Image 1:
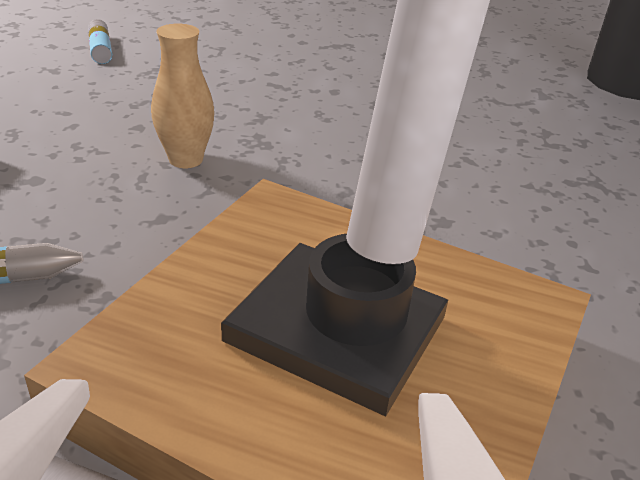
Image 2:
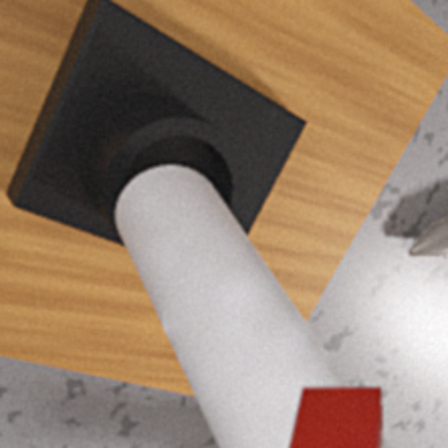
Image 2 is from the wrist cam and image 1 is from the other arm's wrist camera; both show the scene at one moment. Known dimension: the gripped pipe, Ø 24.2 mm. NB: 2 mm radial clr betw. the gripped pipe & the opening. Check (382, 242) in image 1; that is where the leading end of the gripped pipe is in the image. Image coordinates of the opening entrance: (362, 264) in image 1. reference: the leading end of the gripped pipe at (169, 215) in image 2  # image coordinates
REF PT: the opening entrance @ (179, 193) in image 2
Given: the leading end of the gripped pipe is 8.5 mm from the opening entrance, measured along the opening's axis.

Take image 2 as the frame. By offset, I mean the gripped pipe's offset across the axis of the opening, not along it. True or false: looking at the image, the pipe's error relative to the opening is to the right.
False
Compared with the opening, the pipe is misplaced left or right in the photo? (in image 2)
Left
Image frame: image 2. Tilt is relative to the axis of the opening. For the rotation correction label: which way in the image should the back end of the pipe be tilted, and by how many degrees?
Right, 6°
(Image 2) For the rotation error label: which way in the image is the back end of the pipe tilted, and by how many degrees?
Left, 6°
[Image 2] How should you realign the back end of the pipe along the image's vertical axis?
Tilt it up
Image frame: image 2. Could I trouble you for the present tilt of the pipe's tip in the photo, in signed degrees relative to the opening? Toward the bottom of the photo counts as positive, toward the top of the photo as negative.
-4°
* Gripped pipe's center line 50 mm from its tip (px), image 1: (418, 100)
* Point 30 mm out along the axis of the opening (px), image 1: (372, 189)
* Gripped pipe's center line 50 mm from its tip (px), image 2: (240, 338)
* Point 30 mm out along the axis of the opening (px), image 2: (231, 243)
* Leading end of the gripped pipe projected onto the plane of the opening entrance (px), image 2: (156, 201)
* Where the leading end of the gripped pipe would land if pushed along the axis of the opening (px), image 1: (379, 262)
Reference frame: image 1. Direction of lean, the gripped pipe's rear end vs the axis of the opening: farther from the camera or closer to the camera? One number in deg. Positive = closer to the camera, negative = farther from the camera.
-6
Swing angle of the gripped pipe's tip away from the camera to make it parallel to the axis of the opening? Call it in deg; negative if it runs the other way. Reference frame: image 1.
6
